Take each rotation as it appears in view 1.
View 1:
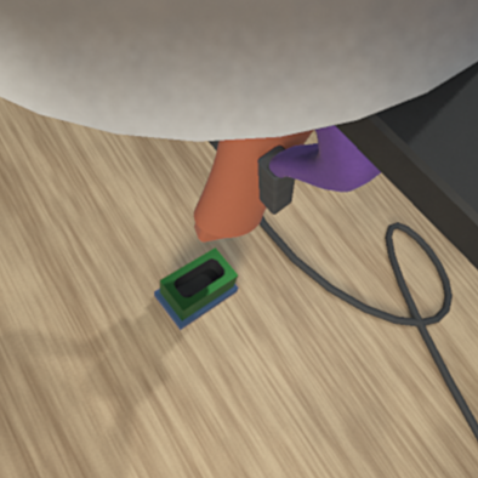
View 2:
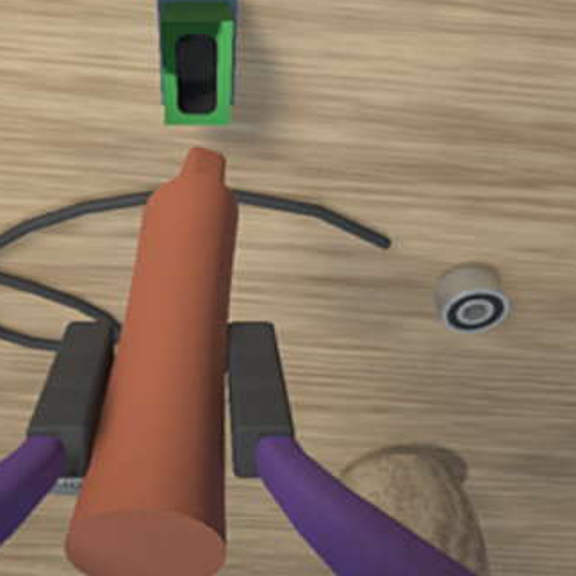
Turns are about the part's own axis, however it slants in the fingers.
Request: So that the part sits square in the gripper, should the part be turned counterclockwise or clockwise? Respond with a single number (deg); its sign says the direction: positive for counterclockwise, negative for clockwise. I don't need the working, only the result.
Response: 18
